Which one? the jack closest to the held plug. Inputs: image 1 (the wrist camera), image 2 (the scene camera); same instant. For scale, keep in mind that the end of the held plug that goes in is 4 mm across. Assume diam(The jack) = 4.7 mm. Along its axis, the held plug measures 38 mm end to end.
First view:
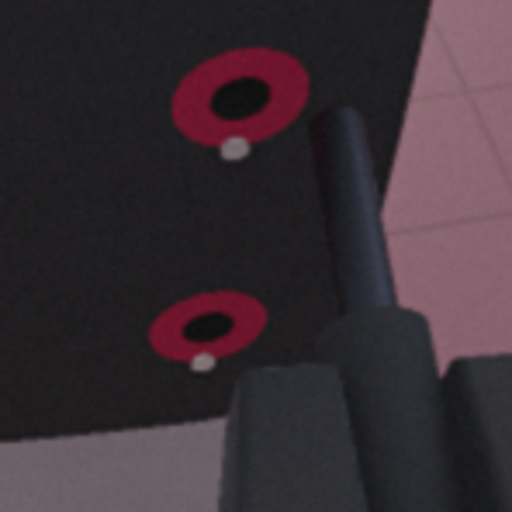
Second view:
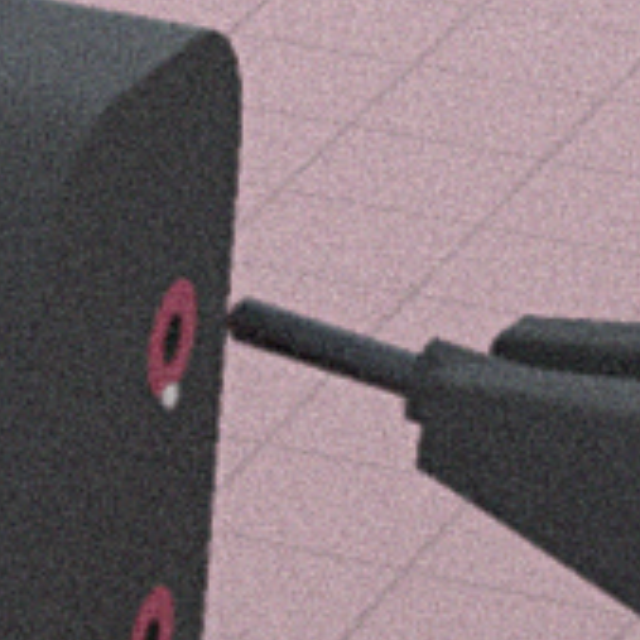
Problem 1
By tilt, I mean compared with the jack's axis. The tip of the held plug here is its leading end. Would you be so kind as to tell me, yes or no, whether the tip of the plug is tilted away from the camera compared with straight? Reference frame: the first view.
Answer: No
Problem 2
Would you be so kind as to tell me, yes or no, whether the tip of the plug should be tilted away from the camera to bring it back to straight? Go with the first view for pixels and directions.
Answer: Yes
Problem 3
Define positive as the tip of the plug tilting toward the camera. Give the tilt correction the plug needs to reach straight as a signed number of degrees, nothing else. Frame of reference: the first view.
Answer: -3
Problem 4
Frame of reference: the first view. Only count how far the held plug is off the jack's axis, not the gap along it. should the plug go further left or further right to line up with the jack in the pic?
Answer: further left
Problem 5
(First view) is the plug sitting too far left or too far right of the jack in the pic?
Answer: too far right
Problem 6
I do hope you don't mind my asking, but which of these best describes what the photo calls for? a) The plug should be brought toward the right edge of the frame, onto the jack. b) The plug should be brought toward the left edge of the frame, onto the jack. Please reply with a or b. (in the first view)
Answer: b
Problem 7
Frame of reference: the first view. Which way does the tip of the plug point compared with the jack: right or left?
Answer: Right
